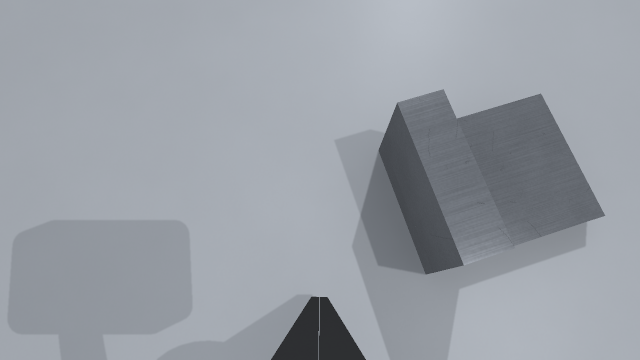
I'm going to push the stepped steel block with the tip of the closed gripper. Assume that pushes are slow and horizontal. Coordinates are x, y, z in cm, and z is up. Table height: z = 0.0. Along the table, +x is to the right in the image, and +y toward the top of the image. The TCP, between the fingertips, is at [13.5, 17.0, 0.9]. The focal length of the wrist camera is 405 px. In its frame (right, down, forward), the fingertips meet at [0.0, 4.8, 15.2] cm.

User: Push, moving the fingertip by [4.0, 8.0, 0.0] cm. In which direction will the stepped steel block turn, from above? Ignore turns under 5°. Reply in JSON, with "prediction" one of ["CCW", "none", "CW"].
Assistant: {"prediction": "CW"}

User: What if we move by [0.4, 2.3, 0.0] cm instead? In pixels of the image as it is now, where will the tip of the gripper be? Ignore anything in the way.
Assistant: [328, 247]
